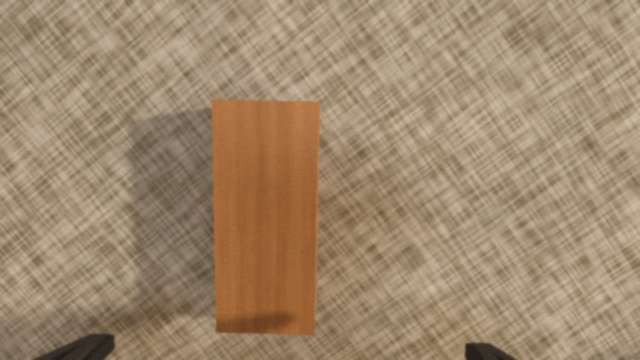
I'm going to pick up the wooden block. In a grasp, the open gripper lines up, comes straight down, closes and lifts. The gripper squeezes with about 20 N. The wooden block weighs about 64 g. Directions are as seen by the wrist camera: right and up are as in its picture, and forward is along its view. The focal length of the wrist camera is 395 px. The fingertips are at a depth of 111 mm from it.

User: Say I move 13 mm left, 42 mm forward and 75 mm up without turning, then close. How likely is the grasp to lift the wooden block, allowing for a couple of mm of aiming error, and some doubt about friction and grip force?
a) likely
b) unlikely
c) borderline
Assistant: a
